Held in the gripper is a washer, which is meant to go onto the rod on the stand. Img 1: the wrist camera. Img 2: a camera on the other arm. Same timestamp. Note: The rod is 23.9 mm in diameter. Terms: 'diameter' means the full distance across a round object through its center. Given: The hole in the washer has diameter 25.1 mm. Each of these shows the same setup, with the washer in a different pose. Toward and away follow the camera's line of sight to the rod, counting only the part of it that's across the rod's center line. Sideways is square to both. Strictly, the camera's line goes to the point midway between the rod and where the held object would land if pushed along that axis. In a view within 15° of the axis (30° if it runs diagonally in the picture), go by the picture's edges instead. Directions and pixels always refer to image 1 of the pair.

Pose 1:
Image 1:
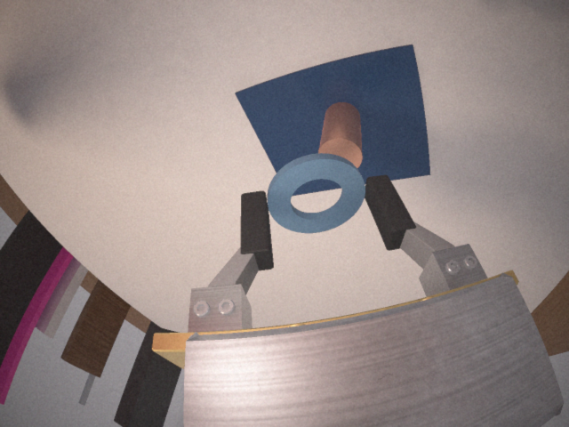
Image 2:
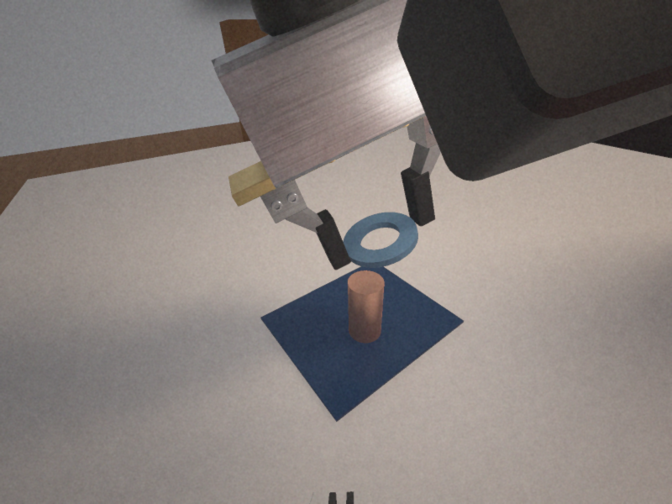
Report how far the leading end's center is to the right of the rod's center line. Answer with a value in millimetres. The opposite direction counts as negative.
-10

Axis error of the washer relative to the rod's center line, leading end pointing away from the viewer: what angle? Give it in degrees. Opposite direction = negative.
2

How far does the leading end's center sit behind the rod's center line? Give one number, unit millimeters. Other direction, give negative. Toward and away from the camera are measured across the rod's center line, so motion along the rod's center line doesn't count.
3

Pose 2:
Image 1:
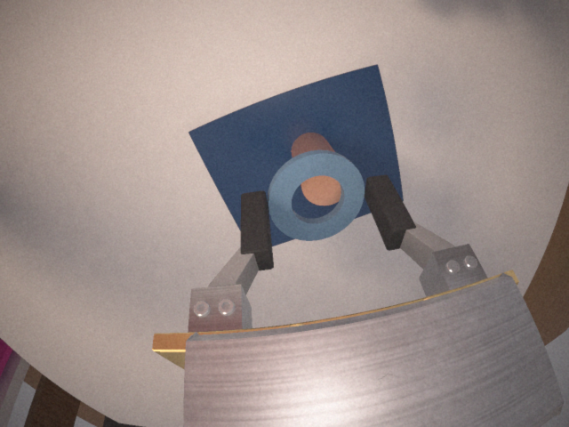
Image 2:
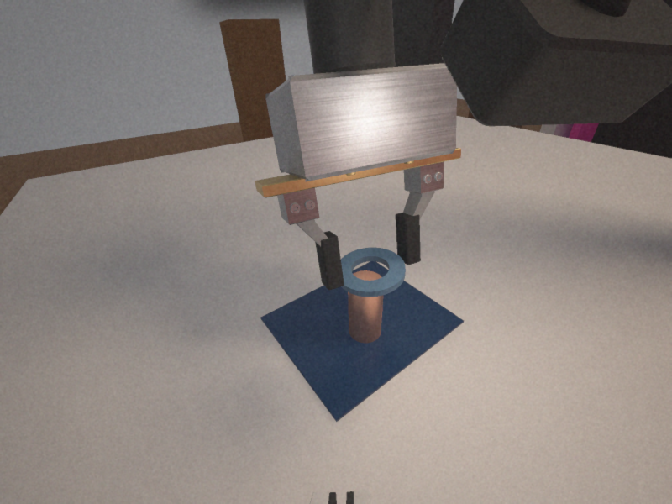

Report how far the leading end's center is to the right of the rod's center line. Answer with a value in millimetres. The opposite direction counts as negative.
-7

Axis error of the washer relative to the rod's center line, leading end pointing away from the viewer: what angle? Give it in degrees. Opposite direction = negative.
-2

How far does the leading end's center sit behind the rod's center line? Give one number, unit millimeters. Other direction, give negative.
3

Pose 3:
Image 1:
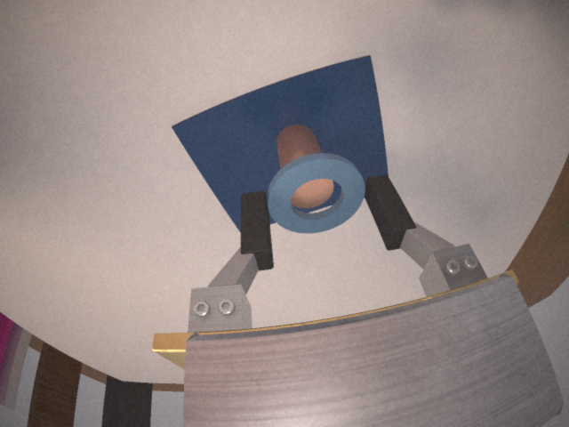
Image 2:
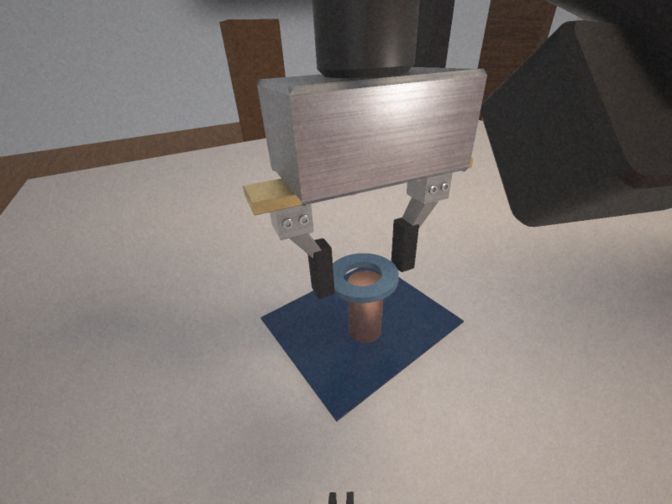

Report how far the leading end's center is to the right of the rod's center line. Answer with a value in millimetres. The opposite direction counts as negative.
2

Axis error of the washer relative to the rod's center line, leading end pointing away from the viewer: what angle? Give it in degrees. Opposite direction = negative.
-2
